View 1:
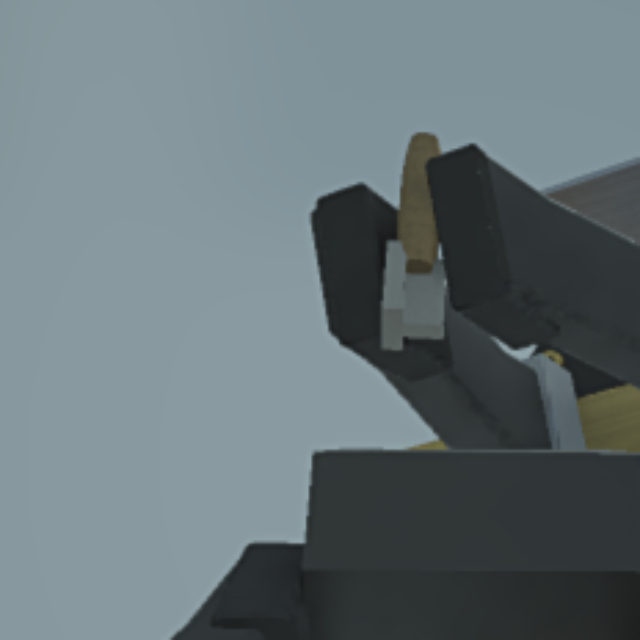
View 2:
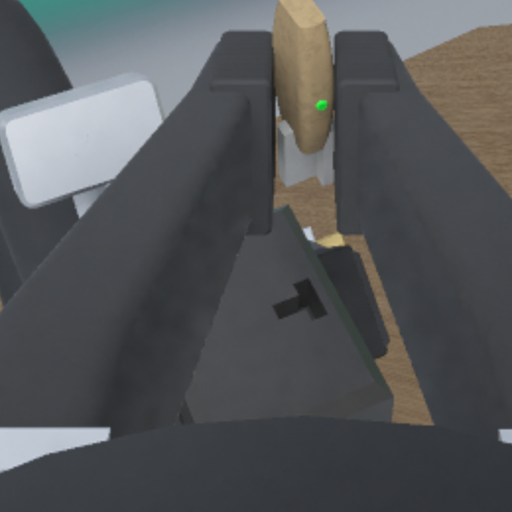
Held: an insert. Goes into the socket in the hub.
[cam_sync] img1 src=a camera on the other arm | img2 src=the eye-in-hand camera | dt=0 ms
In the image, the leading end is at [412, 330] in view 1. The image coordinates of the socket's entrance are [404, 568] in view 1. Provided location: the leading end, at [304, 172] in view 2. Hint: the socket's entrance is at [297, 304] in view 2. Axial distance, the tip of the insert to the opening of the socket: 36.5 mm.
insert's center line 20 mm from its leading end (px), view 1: [419, 218]
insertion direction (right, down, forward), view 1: [-0.01, 0.76, -0.64]
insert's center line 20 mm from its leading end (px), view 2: [303, 77]
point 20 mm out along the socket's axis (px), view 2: [297, 232]
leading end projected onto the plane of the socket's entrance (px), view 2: [303, 312]
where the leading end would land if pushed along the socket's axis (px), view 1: [401, 578]
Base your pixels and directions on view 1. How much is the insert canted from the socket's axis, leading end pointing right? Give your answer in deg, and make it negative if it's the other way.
-1
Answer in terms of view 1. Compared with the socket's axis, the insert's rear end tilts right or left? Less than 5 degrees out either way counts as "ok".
ok
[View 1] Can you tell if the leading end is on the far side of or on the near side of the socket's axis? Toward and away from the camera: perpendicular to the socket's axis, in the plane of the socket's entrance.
far side
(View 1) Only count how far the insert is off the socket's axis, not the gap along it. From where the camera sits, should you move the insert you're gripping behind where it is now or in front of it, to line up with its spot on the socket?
In front
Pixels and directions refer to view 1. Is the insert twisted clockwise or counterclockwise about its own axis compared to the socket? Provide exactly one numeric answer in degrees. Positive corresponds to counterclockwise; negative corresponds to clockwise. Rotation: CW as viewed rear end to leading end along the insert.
3
